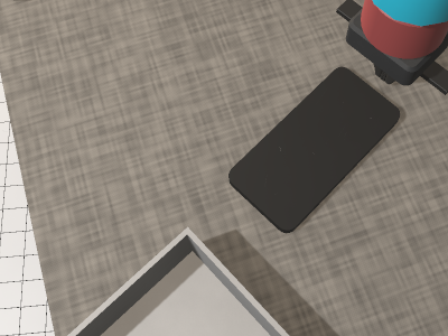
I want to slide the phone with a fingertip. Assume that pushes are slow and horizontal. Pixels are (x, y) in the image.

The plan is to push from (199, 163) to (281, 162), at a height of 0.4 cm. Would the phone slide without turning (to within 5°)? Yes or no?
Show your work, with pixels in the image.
In the image, it goes mostly right.
The center of mass is at (315, 145).
The push's line passes below the center of mass.
Pushing right, below the center of mass, turns it counterclockwise.
Answer: No
